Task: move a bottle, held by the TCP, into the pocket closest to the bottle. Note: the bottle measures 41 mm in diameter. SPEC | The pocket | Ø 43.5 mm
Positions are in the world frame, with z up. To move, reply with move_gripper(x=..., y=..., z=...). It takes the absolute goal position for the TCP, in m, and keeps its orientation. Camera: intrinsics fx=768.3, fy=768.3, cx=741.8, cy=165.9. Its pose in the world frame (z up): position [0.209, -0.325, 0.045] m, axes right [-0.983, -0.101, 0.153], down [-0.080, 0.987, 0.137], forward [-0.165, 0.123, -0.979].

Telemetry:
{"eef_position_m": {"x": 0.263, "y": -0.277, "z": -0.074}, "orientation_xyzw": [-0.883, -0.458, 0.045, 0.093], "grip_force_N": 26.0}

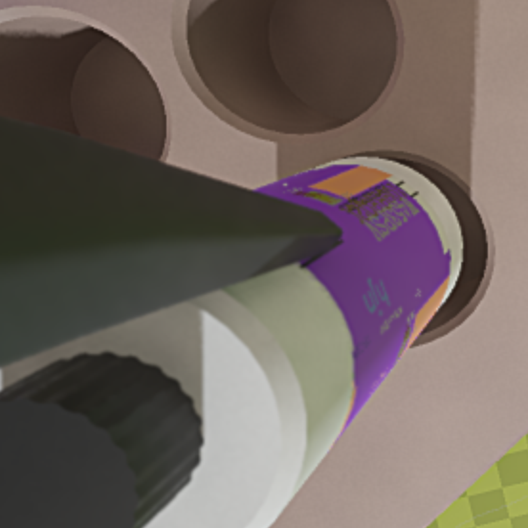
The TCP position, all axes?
{"x": 0.263, "y": -0.277, "z": -0.074}
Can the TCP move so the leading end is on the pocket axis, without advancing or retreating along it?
move_gripper(x=0.260, y=-0.275, z=-0.074)
